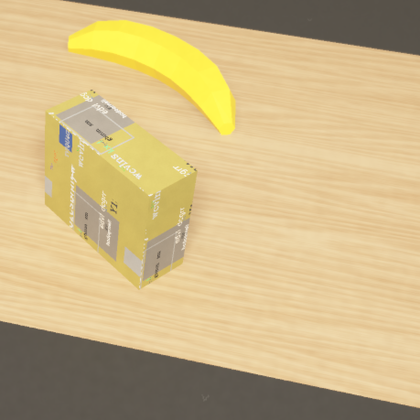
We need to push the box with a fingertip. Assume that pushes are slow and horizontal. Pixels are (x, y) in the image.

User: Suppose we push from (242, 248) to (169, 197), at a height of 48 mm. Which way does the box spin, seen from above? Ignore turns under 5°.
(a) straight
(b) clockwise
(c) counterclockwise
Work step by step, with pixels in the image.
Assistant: In the image, it goes mostly left.
The center of mass is at (115, 188). Projected to the push's height, it's at (117, 163).
The push's line passes through the center of mass.
Pushing left, through the center of mass, slides it with almost no turn.
Answer: a
